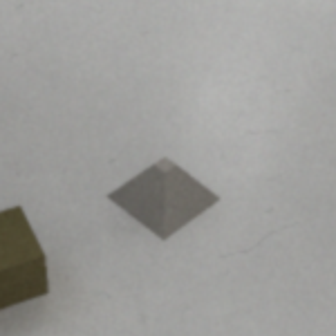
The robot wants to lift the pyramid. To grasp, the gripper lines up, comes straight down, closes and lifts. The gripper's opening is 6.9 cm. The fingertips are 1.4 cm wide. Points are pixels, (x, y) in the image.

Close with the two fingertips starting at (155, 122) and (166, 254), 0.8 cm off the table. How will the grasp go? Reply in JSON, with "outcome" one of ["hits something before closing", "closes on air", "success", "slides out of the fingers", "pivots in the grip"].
{"outcome": "slides out of the fingers"}
